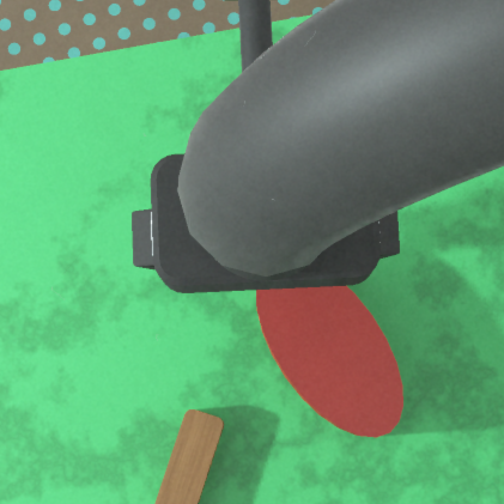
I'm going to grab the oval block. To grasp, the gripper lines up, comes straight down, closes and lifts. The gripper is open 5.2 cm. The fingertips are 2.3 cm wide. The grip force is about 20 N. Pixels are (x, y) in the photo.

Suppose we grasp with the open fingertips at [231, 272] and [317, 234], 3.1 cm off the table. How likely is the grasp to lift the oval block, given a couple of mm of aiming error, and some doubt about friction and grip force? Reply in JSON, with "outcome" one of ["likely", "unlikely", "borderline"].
{"outcome": "unlikely"}
